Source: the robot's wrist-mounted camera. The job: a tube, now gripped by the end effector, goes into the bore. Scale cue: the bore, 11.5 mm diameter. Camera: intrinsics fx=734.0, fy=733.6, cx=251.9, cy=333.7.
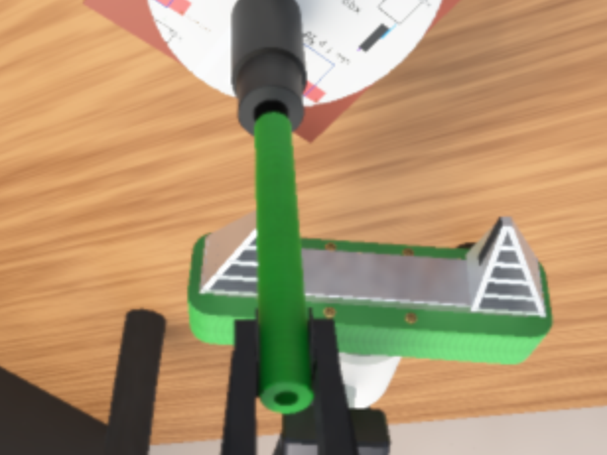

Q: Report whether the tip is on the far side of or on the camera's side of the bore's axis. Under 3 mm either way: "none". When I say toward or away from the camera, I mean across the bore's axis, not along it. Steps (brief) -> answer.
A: Tip at (273, 129), bore at (270, 114)
Gap along the axis ≈ 12.9 mm
Pushed straight in, it lands at (271, 101)
Its miss has a component of 12.5 px towards the camera
Scale that way ≈ 2.62 px/mm
Offset = 12.5 / 2.62 = 4.8 mm
Answer: Camera's side
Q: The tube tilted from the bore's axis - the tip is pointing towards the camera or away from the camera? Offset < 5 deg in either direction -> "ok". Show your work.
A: Tip at (273, 129)
50 mm back along its center line: (278, 239)
If it were straight, that would be at (280, 255)
The difference has a component of 15.9 px towards the camera
At about 2.57 px/mm, that's 15.9 / 2.57 = 6.2 mm
Its back end leans asin(6.2 / 50) = 7° that way, so its tip points away from the camera
Answer: Away
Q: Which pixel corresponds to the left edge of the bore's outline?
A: (252, 115)
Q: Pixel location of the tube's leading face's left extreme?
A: (254, 130)
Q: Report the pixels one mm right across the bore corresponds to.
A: 3.2
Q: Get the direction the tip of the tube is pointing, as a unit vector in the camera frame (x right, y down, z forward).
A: [-0.01, -0.75, 0.67]
